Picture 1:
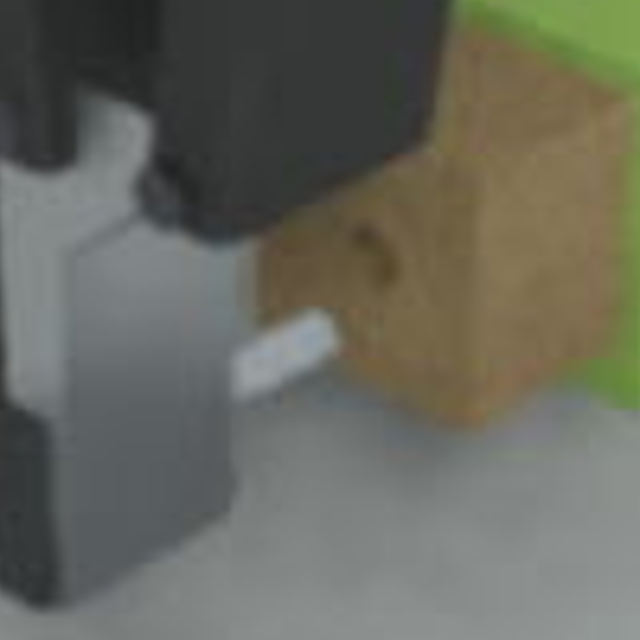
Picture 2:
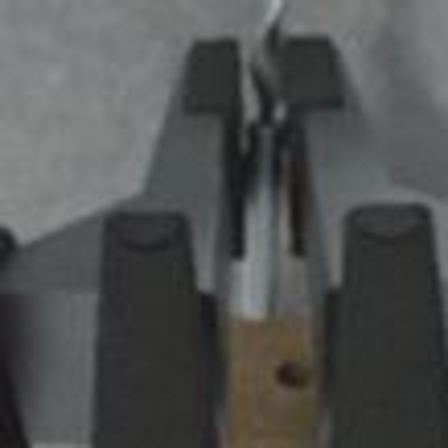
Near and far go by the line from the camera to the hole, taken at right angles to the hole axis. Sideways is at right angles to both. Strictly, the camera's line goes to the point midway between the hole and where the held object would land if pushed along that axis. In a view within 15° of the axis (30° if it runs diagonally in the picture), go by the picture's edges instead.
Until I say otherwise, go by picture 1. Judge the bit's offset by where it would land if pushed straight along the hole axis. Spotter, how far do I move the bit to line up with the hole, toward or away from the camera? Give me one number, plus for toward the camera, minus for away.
-3.3 mm

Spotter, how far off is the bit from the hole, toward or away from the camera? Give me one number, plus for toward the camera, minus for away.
+3.3 mm

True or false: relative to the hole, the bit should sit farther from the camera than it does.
True

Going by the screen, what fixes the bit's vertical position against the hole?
Bring it higher
